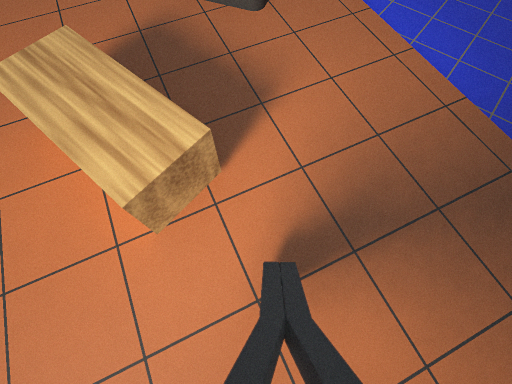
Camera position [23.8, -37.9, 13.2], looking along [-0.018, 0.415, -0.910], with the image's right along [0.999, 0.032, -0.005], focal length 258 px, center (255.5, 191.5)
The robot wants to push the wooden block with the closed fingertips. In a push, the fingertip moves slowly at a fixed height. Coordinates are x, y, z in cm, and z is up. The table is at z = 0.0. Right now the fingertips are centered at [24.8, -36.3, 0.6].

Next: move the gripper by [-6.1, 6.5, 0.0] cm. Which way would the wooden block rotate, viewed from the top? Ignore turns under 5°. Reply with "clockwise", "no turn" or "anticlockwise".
anticlockwise

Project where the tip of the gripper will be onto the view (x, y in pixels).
[172, 152]

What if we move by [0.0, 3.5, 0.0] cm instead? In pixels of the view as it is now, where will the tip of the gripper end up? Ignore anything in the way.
[278, 203]

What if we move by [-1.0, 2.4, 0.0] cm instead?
[258, 222]
